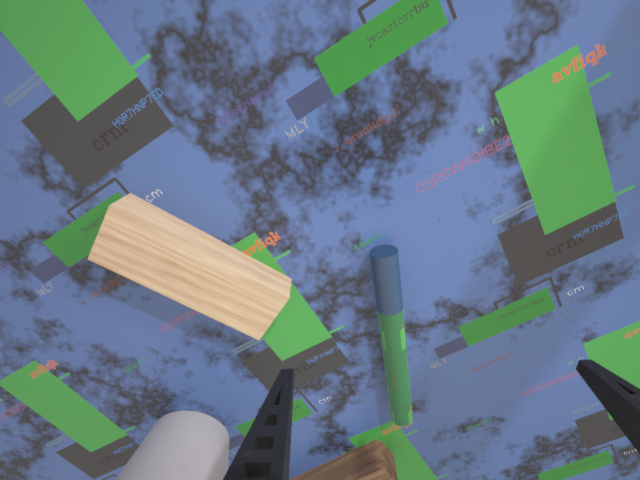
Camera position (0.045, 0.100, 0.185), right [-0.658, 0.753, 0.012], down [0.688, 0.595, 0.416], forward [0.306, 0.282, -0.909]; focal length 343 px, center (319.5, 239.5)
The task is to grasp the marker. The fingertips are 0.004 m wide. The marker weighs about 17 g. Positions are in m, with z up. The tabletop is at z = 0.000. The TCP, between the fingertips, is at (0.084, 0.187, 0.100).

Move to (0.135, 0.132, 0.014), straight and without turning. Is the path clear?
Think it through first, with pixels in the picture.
Path of the gripper's tip: (435, 368) to (253, 258)
Height above the table: 0.100 m to 0.014 m
After 0.105 m, a finger hits the wooden block at (174, 263).
Answer: No

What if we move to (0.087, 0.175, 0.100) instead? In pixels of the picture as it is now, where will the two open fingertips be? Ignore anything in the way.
(259, 362) and (548, 353)

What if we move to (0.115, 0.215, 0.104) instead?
(299, 468) and (551, 460)

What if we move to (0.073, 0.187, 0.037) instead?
(315, 262) and (507, 256)

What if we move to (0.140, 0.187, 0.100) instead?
(200, 456) and (446, 449)

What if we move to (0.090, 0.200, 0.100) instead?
(311, 402) and (581, 394)

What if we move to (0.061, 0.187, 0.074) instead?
(336, 286) and (584, 278)

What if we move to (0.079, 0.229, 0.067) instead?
(378, 358) and (587, 351)

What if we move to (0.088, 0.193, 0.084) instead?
(302, 356) and (548, 348)
